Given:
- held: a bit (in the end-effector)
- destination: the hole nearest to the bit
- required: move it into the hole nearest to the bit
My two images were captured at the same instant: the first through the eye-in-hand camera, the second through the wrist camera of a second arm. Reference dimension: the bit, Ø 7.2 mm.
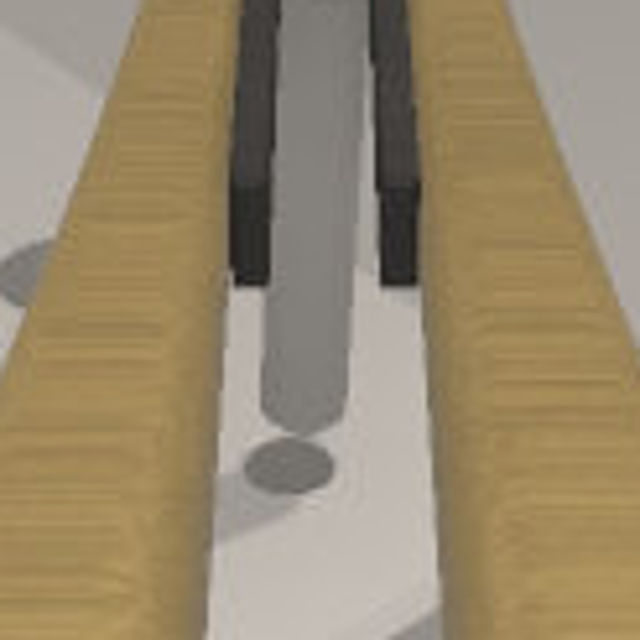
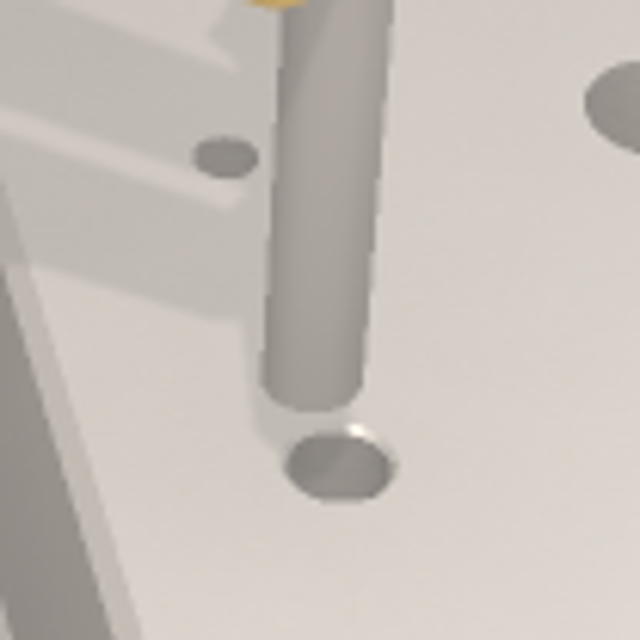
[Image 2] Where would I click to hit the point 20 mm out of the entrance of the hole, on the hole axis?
(368, 250)

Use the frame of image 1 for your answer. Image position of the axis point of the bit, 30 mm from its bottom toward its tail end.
(317, 103)

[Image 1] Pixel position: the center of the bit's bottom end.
(303, 410)

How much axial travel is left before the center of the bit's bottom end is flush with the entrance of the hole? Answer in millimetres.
7.3 mm

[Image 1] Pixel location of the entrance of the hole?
(289, 461)

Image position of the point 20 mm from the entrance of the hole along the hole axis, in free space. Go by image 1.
(289, 266)

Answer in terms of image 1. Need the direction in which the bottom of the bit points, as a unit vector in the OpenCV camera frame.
[-0.04, 0.90, 0.44]

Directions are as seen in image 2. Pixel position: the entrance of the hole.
(339, 462)

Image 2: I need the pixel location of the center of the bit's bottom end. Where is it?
(311, 385)

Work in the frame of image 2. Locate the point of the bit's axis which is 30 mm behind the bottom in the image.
(334, 49)

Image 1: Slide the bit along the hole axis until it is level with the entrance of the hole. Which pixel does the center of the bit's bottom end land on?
(302, 480)

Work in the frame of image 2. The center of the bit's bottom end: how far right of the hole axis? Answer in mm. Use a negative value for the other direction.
-2.7

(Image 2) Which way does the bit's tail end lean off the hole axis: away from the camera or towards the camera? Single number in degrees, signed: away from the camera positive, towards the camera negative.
-1

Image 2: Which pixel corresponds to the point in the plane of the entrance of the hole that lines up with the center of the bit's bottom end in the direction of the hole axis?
(302, 460)

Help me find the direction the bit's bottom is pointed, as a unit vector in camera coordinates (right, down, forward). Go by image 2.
[0.08, 0.65, 0.76]
